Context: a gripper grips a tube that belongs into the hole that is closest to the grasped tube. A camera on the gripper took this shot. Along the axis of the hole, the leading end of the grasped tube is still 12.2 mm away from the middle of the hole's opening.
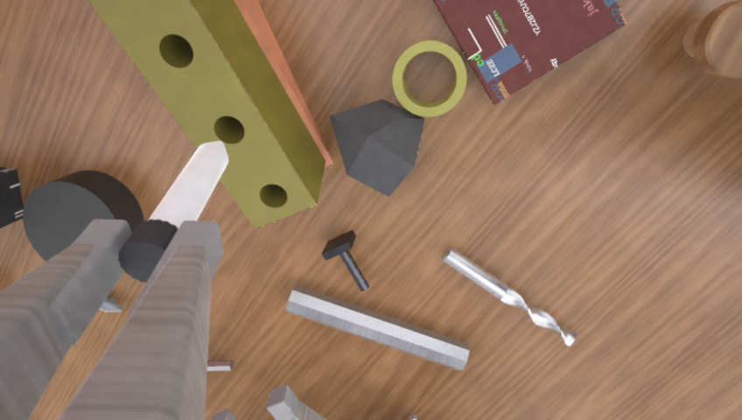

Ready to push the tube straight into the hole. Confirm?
Yes. It's lined up and straight, so guide it straight in.
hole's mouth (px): (229, 130)
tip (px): (220, 144)
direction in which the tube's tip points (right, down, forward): [0.00, -0.55, 0.83]
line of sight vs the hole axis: 29°
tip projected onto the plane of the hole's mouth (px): (228, 130)
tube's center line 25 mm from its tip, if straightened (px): (198, 178)
